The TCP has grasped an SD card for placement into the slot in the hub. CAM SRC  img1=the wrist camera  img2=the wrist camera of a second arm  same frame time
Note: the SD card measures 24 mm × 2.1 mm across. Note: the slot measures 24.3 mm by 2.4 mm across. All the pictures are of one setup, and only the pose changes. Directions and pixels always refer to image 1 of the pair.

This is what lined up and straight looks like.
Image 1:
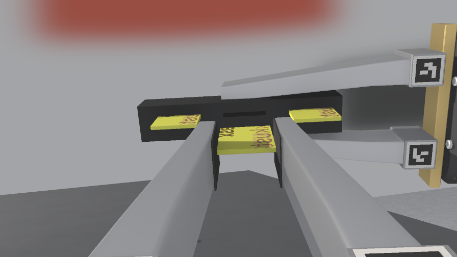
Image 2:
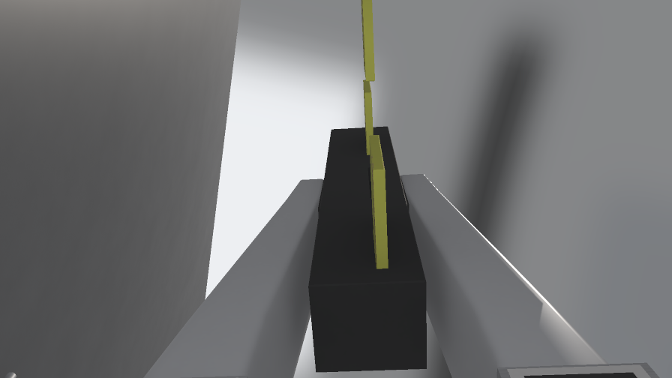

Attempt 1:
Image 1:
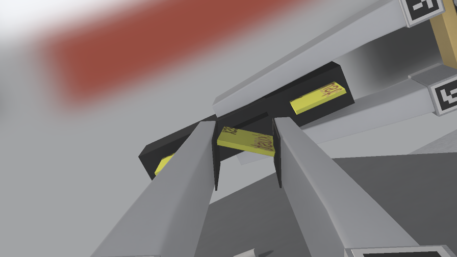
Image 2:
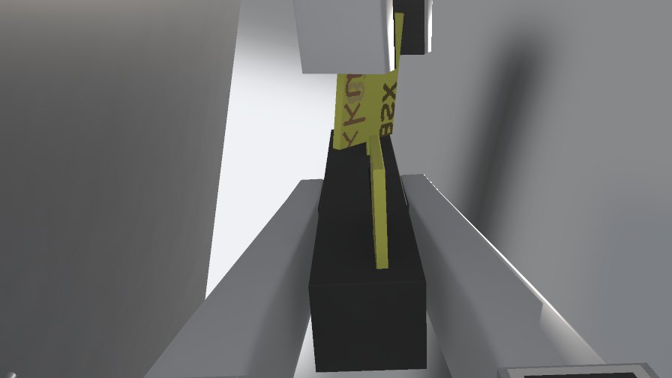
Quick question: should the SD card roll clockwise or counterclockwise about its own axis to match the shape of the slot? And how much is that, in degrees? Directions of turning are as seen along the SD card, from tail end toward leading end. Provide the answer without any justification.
Counterclockwise, 36°
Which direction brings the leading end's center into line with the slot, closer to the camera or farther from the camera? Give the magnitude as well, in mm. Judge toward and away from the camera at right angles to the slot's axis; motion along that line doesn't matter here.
Closer, 1.8 mm
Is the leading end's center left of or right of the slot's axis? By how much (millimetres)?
Right, 0.7 mm
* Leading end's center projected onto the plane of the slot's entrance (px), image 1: [247, 126]
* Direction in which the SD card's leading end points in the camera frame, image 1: [0.08, -0.18, 0.98]
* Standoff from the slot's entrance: 11.2 mm

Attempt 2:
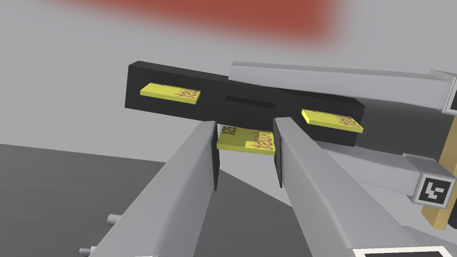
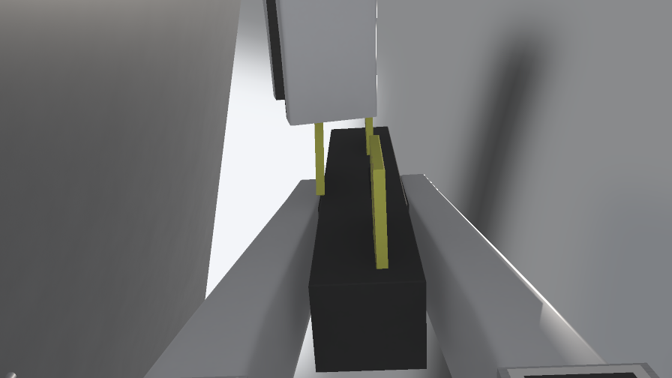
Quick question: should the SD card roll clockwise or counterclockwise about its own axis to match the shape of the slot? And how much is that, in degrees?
Clockwise, 4°
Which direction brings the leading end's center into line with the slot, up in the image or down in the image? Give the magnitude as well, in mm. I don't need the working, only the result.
Up, 14.2 mm
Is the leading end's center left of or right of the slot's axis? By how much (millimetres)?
Left, 1.6 mm
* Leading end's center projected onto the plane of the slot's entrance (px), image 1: [247, 130]
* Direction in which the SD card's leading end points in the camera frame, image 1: [0.07, -0.23, 0.97]
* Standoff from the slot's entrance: 0.9 mm

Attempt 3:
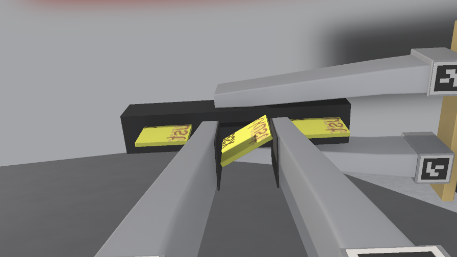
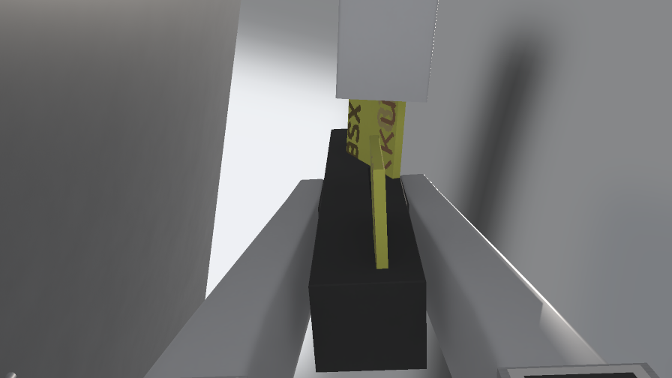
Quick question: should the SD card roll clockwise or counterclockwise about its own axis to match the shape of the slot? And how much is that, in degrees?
Clockwise, 28°
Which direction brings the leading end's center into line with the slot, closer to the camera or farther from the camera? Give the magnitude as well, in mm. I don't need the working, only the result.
Closer, 0.4 mm
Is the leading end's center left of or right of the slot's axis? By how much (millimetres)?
Right, 2.0 mm
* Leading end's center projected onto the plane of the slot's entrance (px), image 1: [244, 124]
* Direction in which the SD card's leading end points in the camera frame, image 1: [0.03, -0.29, 0.96]
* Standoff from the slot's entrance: 5.3 mm
